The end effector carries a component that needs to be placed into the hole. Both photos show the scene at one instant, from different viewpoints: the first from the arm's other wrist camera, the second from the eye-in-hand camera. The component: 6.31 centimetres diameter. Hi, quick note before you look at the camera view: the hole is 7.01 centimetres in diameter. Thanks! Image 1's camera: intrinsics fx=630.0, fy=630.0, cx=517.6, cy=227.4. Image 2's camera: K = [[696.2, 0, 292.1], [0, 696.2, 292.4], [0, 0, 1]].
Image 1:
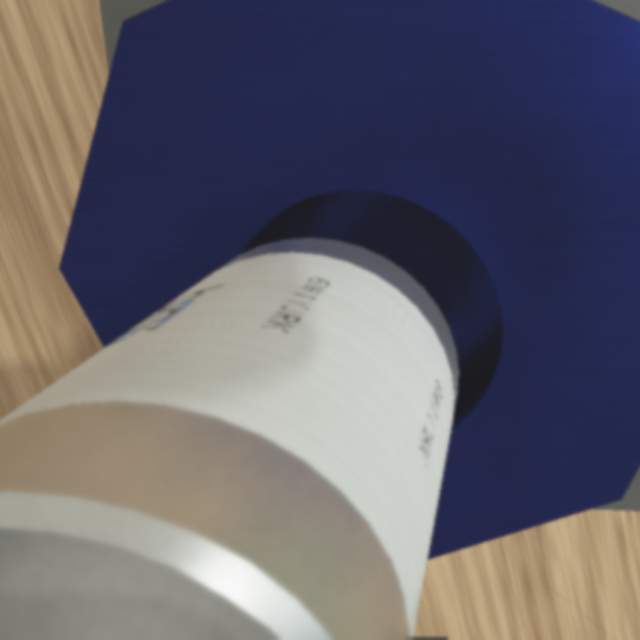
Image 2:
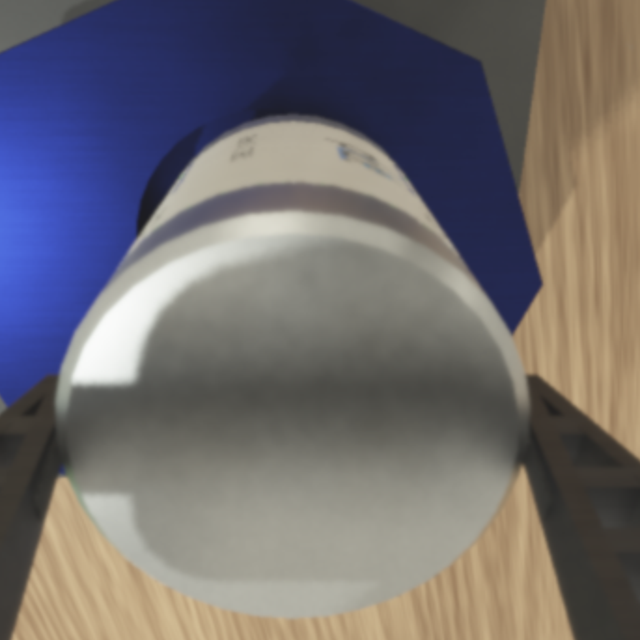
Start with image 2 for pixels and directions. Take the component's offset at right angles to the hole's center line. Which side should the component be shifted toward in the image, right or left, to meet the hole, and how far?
Left, 6.2 mm
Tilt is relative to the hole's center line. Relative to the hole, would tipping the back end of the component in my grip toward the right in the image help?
Yes
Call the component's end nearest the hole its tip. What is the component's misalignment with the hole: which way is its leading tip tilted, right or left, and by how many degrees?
Right, 3 degrees
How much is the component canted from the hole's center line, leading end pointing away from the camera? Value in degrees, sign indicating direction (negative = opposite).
2
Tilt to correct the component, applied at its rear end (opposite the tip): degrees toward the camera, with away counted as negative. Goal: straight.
-2°
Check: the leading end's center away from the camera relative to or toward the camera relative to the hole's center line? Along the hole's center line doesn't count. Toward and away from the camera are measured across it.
Toward
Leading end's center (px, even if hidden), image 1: (322, 367)
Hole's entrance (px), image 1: (363, 327)
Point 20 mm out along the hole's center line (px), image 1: (337, 362)
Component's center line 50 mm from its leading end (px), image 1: (226, 517)
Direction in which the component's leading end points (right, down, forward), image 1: [0.00, -0.25, 0.97]
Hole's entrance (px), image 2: (268, 242)
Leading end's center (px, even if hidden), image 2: (292, 244)
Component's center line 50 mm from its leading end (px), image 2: (292, 329)
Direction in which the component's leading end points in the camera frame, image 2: [0.00, -0.37, 0.93]
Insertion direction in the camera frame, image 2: [-0.05, -0.39, 0.92]
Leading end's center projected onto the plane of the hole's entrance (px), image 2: (290, 227)
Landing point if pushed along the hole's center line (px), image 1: (341, 342)
